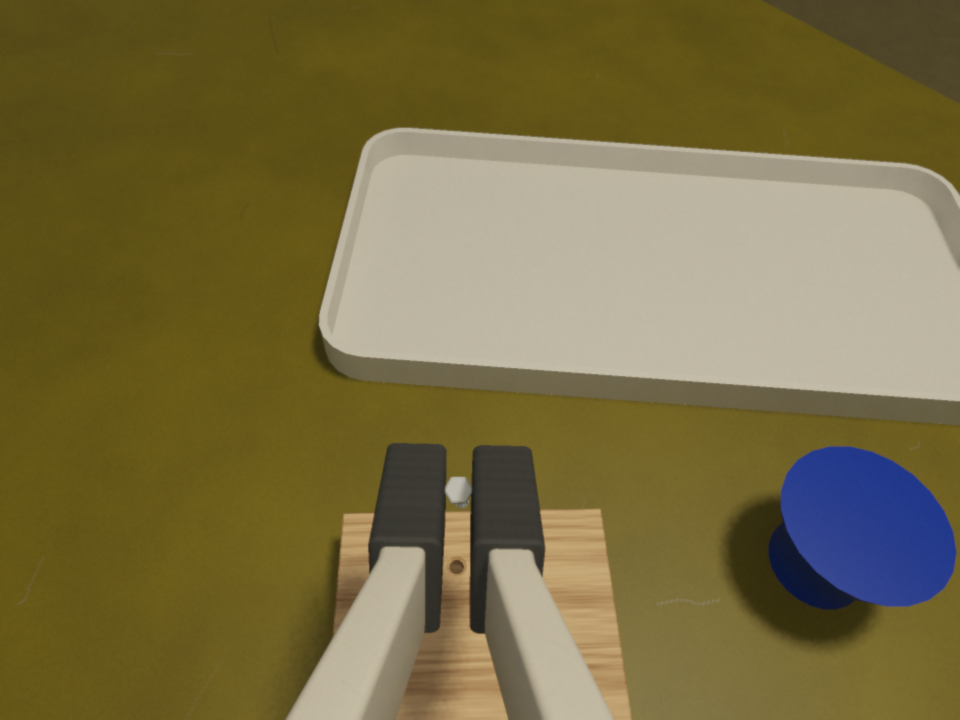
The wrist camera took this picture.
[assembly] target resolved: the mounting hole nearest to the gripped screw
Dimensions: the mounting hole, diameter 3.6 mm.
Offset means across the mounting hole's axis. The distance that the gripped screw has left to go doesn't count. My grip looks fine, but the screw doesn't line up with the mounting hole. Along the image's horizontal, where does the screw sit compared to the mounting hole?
To the right of it.
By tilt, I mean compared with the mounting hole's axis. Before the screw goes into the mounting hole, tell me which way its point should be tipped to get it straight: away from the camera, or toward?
Toward
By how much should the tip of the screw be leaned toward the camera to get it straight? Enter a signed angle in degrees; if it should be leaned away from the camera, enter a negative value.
18°
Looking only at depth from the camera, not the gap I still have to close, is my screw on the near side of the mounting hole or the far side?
It's on the far side.
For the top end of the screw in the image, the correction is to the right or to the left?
right
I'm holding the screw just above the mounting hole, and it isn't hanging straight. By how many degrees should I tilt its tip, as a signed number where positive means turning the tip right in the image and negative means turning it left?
-2°
